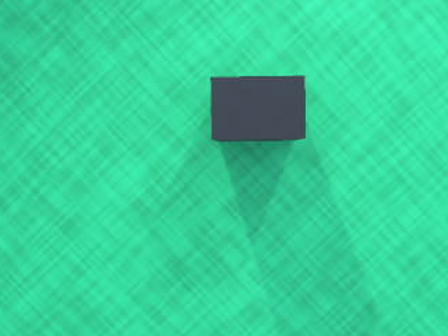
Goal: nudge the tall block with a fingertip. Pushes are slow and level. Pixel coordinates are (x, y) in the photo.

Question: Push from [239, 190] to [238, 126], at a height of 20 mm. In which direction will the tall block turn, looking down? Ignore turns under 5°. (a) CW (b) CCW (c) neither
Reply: a
